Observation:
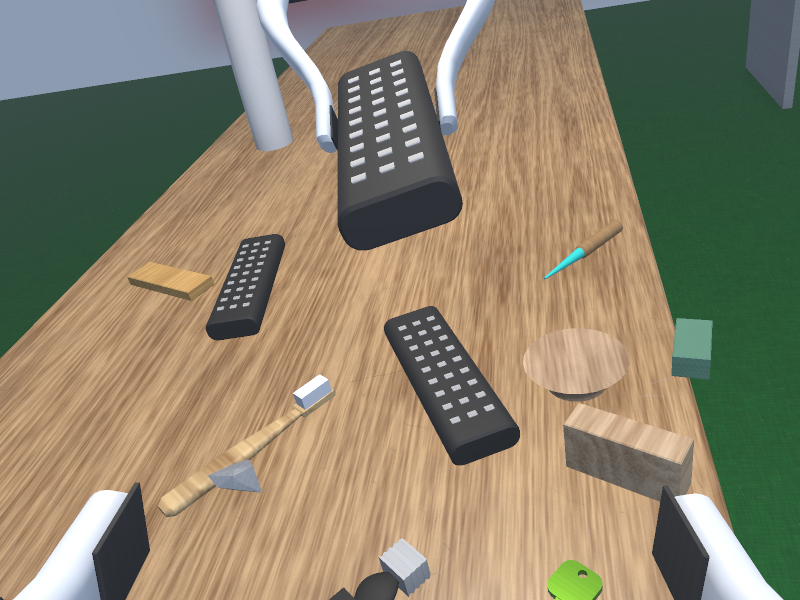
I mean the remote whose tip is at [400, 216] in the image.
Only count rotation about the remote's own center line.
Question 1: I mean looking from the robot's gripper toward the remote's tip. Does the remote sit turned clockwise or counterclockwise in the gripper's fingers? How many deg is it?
9.4° clockwise

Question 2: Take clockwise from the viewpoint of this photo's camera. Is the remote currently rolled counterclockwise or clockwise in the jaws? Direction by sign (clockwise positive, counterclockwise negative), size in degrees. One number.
-9.4

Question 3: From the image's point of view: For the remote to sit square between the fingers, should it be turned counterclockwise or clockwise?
Clockwise
